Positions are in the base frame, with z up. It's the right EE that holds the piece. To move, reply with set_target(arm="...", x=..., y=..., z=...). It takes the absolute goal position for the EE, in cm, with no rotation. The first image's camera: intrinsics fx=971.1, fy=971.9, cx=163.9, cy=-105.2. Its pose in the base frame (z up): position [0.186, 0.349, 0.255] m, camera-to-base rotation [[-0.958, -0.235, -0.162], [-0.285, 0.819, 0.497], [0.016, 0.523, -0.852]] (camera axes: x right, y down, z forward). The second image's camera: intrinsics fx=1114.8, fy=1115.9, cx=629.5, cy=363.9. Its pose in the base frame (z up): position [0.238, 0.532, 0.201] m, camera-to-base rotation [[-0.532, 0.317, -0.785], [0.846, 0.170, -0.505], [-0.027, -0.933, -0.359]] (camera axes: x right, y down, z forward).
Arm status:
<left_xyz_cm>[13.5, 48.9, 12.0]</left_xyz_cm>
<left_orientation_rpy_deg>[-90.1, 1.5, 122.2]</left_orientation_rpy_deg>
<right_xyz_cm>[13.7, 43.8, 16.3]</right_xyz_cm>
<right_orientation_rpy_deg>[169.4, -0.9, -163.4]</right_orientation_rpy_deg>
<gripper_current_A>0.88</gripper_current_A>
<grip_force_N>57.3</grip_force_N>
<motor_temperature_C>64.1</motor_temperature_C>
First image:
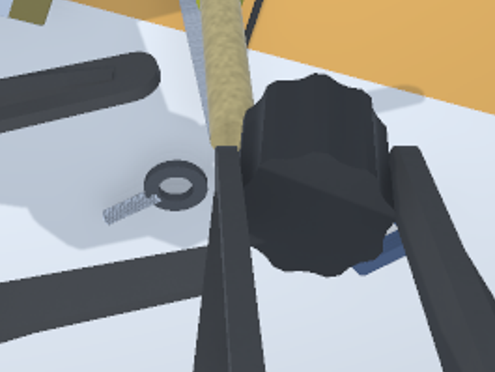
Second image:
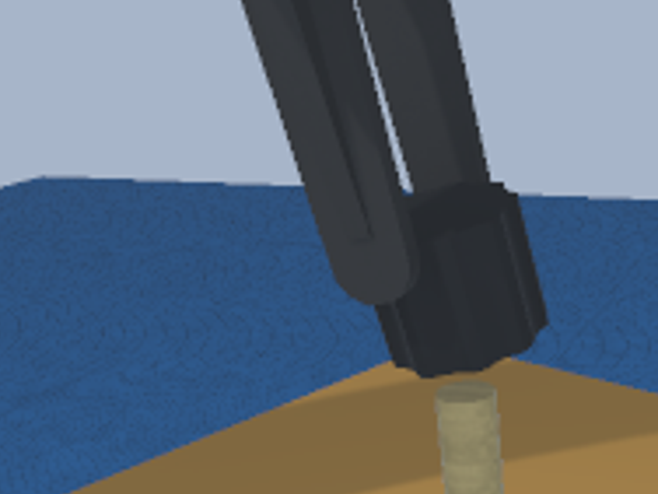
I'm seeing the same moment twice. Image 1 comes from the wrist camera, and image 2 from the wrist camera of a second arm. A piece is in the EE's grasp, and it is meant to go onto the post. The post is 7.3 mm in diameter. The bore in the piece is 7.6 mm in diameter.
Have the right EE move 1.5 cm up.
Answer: set_target(arm="right", x=13.7, y=43.8, z=17.8)
